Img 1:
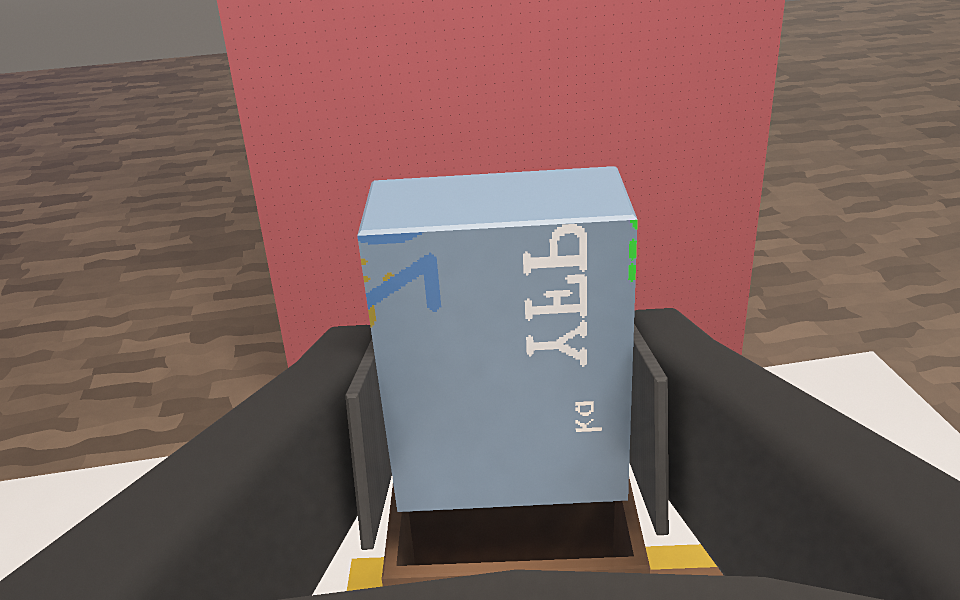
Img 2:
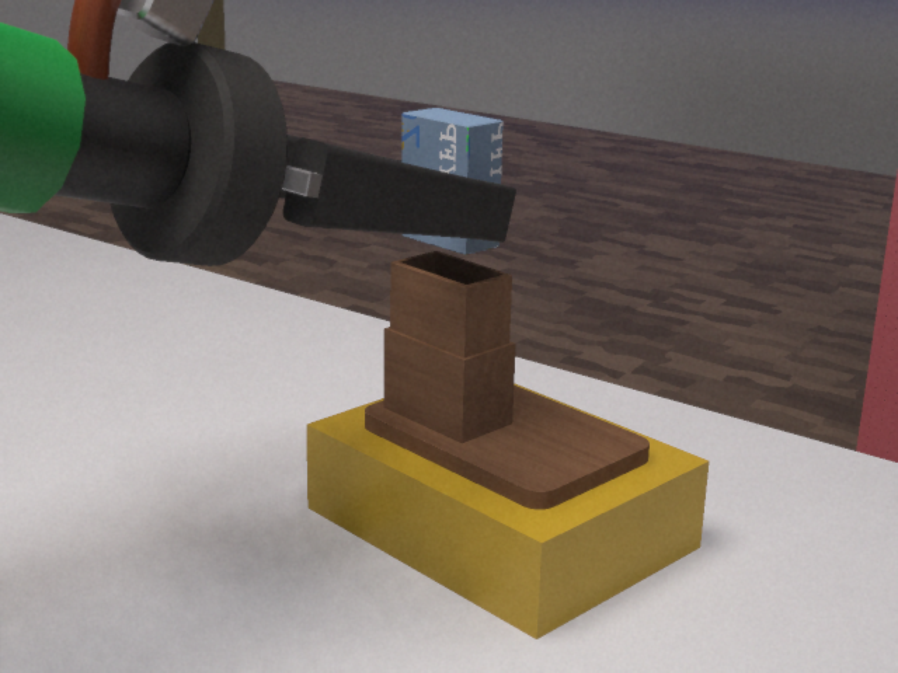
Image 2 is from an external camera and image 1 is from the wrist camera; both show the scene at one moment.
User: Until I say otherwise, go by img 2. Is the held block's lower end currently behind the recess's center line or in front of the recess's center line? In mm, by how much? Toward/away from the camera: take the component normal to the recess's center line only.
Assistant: 0.6 mm in front
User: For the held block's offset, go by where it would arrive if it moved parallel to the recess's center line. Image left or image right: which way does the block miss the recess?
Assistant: Image left
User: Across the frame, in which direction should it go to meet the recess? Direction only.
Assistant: right
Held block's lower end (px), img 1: [510, 470]
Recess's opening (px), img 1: [512, 516]
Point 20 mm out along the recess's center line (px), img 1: [509, 434]
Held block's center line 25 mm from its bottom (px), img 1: [504, 358]
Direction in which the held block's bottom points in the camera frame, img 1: [0.06, 0.86, 0.50]
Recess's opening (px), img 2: [450, 268]
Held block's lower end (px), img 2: [449, 241]
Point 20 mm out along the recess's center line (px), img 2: [451, 224]
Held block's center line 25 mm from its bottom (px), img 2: [450, 185]
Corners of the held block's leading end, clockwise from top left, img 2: [403, 236], [435, 228], [497, 246], [465, 255]
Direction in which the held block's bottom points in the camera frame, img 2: [-0.01, 0.94, 0.34]
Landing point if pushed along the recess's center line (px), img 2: [449, 268]
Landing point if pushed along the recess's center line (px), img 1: [512, 519]
